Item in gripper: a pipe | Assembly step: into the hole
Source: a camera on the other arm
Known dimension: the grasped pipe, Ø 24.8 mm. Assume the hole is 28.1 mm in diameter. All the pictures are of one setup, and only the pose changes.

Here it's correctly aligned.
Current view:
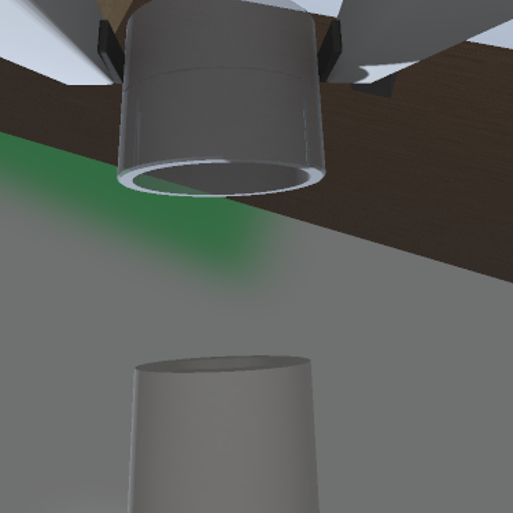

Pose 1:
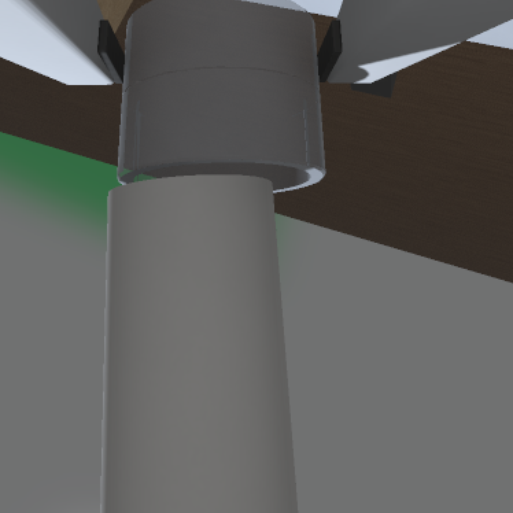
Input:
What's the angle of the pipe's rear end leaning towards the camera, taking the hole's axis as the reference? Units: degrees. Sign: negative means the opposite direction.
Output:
-0.8
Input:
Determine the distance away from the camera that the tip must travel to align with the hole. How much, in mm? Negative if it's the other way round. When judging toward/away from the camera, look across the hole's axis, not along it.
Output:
2.7

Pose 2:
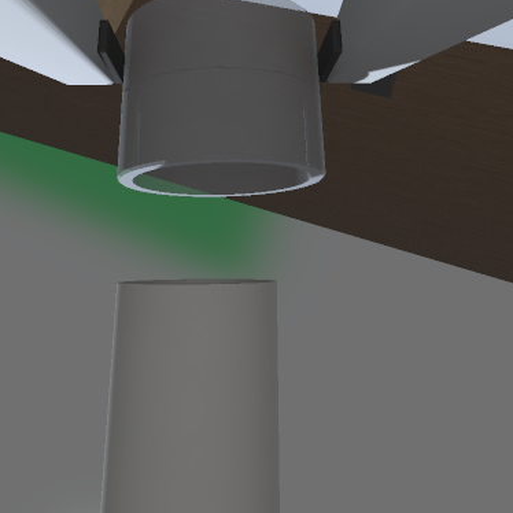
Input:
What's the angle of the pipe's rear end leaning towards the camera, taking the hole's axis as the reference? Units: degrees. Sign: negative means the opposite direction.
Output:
-3.5
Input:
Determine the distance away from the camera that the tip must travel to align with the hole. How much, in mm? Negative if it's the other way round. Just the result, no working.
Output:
-5.8

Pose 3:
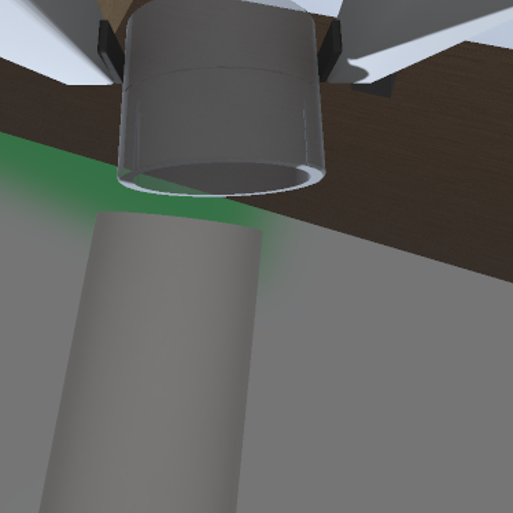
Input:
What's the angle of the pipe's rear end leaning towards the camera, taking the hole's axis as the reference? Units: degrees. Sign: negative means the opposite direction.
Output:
-2.6
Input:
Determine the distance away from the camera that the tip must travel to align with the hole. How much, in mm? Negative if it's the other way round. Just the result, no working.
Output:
2.4

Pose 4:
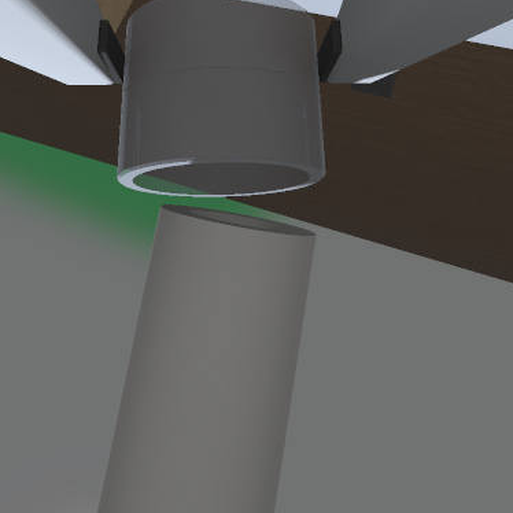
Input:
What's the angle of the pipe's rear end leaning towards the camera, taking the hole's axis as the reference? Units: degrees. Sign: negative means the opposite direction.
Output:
-11.4
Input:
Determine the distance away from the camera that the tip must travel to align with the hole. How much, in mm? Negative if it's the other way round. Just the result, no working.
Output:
-1.6

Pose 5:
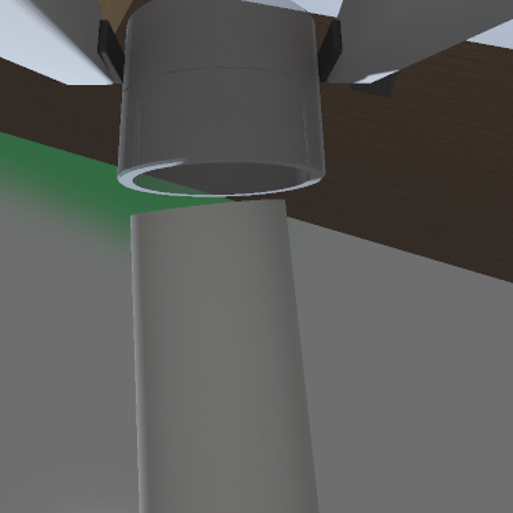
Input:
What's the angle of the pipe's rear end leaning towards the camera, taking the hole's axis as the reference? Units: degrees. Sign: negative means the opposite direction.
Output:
-5.3
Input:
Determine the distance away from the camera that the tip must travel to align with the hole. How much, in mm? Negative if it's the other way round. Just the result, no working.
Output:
-3.6

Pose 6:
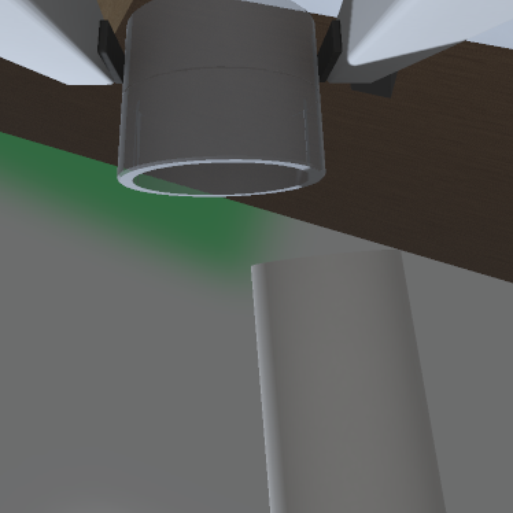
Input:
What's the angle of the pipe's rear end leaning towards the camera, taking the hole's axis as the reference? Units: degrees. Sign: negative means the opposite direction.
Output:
-0.3
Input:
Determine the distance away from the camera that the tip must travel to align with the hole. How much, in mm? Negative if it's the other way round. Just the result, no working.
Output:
-10.0

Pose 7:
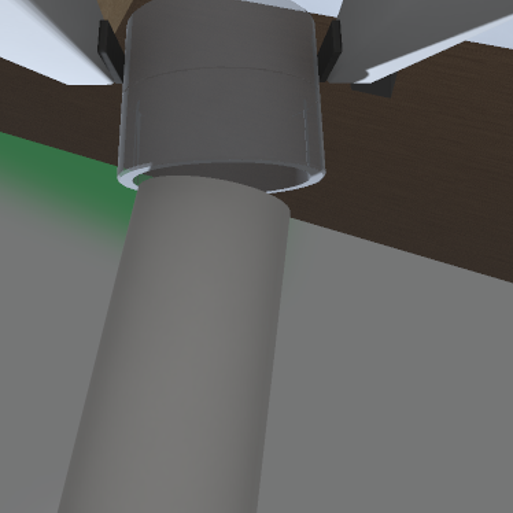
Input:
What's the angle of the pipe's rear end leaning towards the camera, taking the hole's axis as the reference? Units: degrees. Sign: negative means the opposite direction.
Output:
7.7
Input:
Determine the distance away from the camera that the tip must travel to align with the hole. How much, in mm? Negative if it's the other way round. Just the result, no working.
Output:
-3.3
